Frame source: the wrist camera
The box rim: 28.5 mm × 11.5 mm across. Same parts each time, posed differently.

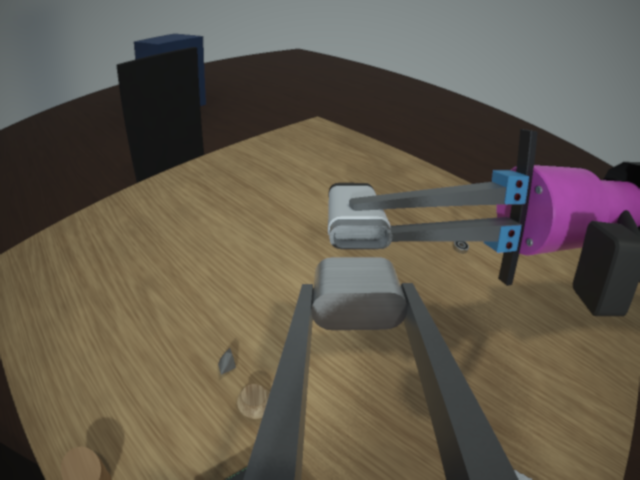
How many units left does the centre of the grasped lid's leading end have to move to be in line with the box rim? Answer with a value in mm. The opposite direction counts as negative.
-5.2

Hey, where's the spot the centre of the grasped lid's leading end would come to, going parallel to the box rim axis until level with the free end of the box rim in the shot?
(351, 249)

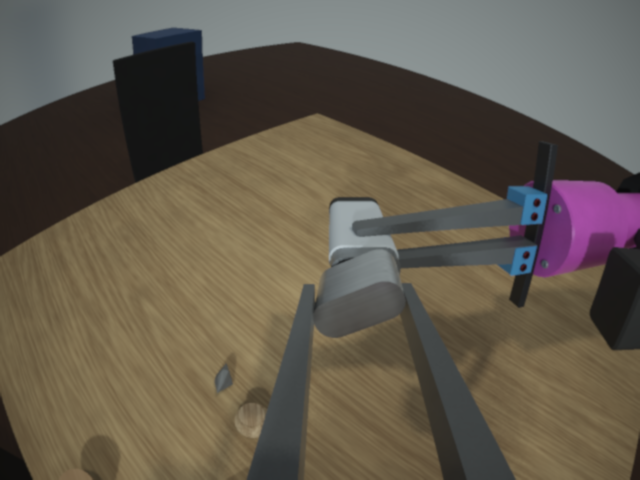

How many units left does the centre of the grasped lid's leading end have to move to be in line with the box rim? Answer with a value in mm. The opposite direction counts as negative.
-3.5

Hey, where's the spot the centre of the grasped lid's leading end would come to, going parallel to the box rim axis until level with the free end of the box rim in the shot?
(357, 271)

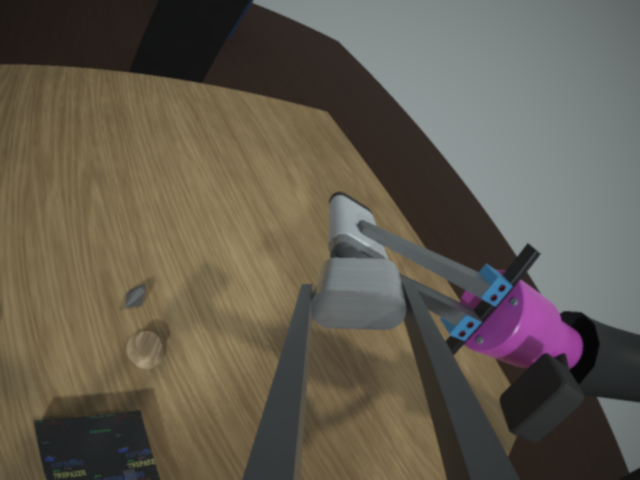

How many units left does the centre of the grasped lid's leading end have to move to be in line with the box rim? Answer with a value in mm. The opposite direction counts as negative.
-1.4

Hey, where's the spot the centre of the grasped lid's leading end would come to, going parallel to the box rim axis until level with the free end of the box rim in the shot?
(356, 261)

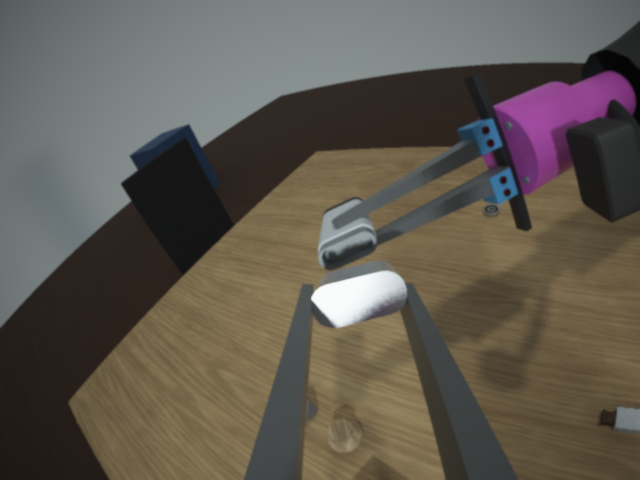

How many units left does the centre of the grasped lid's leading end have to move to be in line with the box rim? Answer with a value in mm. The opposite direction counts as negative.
2.7

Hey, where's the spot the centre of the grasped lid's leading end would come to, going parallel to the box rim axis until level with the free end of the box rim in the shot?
(354, 261)

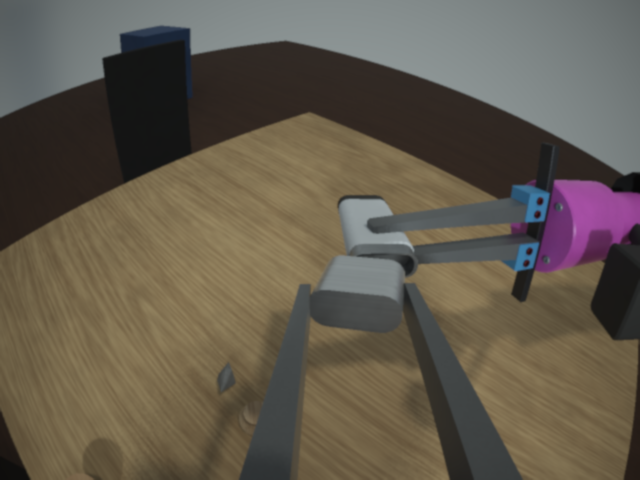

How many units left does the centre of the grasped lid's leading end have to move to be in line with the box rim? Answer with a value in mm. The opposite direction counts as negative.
-8.7

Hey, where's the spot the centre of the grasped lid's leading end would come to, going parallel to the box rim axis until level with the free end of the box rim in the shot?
(363, 266)

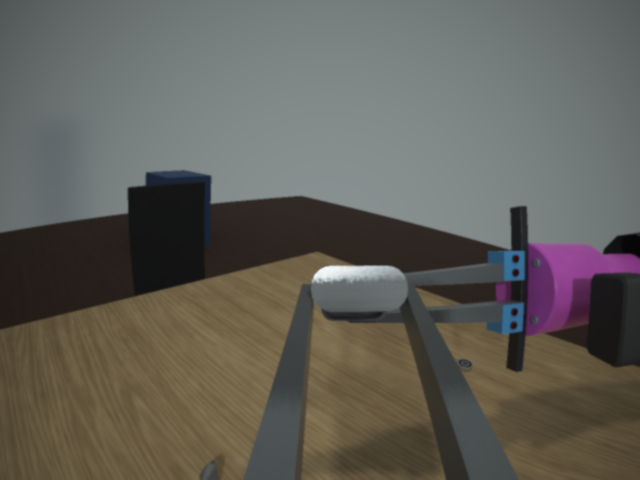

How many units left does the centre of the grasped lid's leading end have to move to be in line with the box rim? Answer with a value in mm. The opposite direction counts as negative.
-0.6

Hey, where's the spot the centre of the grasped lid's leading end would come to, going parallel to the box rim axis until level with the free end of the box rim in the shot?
(353, 291)

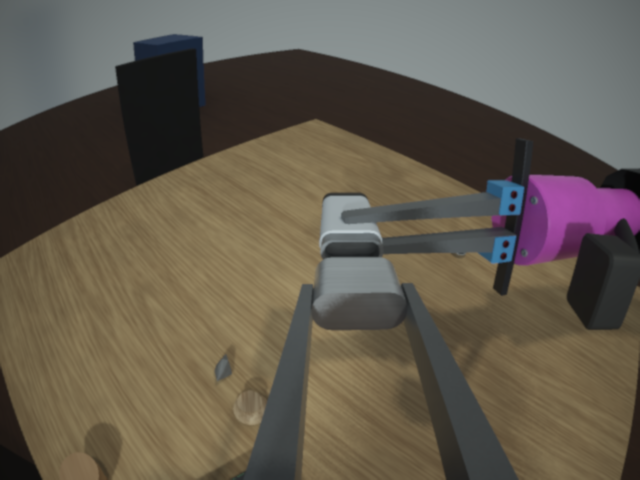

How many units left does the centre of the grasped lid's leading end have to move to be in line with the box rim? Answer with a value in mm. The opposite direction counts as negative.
0.0

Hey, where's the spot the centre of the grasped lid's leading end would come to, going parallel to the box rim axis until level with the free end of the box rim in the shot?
(352, 252)

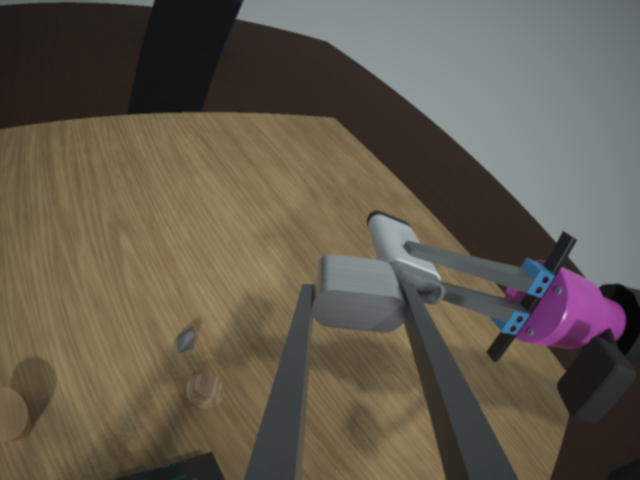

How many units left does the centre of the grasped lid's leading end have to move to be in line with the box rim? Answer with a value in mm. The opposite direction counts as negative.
-23.3

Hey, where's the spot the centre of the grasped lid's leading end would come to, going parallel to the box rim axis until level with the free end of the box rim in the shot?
(352, 263)
